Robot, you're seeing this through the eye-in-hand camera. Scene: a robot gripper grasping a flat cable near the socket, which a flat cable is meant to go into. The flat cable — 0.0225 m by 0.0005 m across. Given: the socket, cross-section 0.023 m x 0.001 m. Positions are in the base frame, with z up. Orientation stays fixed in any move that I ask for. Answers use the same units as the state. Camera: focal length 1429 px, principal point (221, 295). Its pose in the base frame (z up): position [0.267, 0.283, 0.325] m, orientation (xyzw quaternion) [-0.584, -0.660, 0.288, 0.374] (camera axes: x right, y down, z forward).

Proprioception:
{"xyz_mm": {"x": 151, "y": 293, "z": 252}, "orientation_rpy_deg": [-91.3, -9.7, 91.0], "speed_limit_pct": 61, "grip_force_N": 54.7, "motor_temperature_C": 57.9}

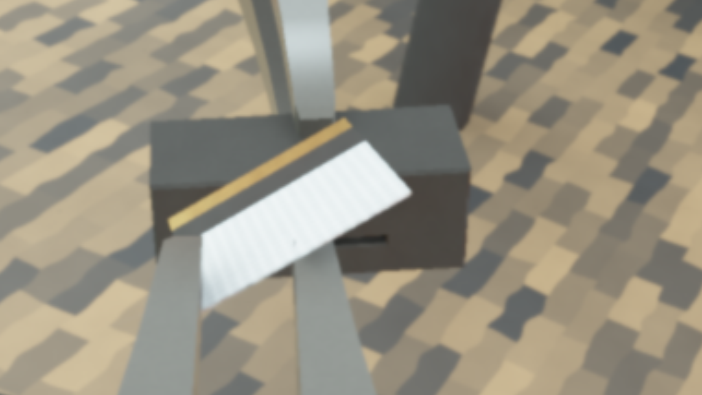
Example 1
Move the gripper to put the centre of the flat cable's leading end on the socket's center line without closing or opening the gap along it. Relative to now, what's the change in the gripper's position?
{"x": -1, "y": 6, "z": -13}
